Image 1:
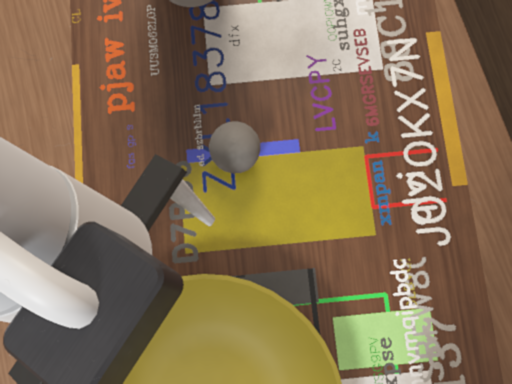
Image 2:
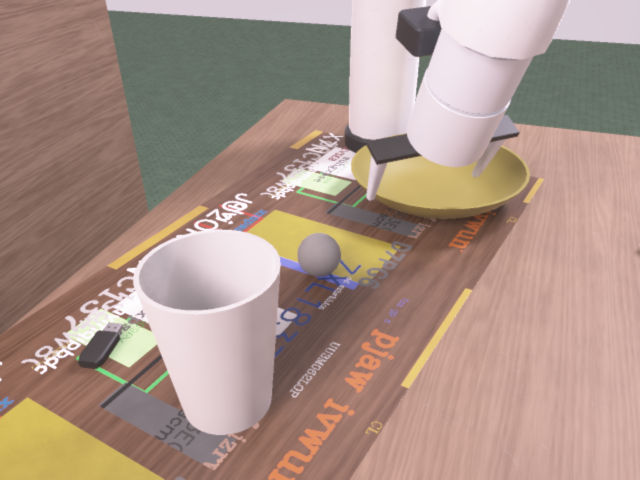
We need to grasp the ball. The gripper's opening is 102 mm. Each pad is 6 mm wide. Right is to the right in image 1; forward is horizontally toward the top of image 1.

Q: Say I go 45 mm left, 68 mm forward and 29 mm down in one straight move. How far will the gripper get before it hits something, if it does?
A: All the way
